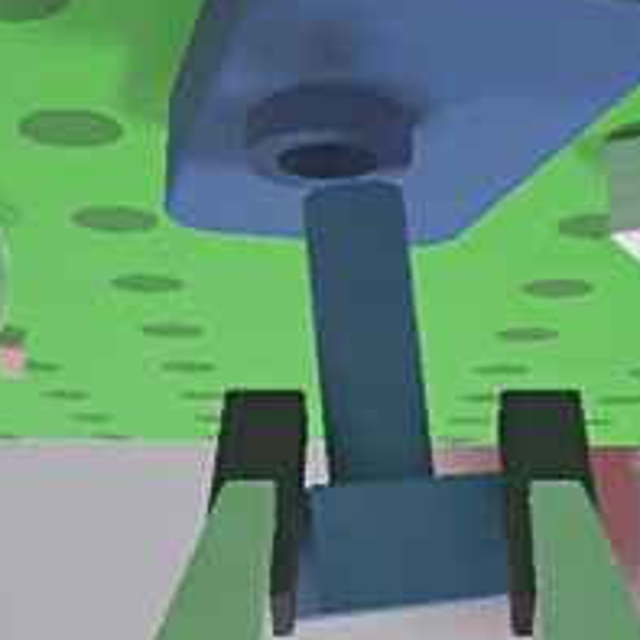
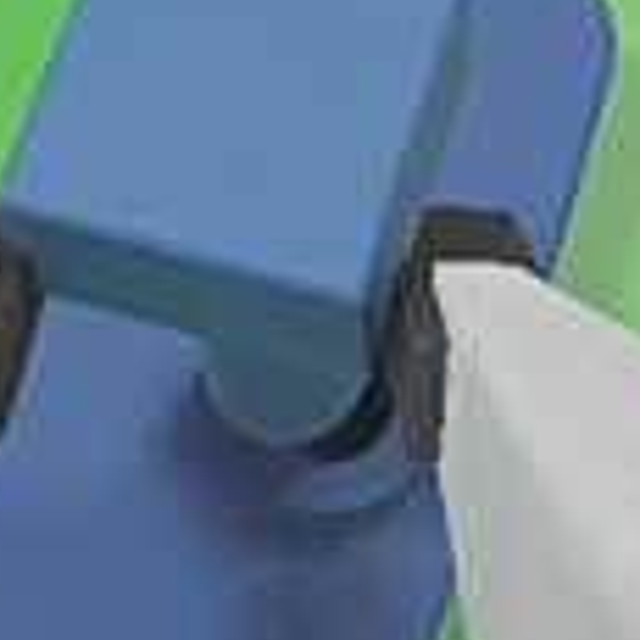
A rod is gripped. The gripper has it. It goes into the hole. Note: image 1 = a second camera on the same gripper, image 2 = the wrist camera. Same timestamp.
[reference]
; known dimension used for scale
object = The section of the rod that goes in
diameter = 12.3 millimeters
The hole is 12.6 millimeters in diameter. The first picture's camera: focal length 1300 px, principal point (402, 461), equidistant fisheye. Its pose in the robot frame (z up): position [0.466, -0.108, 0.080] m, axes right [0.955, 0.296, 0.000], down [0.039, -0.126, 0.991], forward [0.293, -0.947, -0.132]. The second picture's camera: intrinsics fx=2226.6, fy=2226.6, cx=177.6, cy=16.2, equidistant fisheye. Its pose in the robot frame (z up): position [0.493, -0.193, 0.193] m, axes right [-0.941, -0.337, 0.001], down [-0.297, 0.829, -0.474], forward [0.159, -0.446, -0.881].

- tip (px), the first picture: (352, 197)
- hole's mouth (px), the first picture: (327, 162)
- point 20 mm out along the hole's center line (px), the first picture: (325, 322)
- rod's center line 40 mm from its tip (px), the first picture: (387, 531)
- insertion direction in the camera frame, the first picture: [0.00, -0.99, 0.13]
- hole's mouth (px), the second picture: (320, 390)
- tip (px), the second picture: (285, 370)
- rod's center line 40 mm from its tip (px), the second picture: (245, 149)
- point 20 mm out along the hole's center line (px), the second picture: (337, 301)
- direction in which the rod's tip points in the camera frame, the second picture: [0.11, 0.49, 0.87]
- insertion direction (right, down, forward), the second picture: [0.00, 0.47, 0.88]
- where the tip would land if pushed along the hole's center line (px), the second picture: (282, 388)
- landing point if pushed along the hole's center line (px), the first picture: (352, 162)
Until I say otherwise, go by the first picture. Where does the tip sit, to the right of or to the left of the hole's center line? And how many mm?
right, 3 mm
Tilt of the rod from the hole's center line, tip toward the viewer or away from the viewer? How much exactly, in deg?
toward, 0.4°
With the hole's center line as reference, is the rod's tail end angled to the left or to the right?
right
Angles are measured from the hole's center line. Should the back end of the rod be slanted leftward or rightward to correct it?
It should be slanted leftward.
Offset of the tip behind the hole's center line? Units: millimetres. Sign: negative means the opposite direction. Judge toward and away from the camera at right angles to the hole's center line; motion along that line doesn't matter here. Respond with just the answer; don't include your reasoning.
0
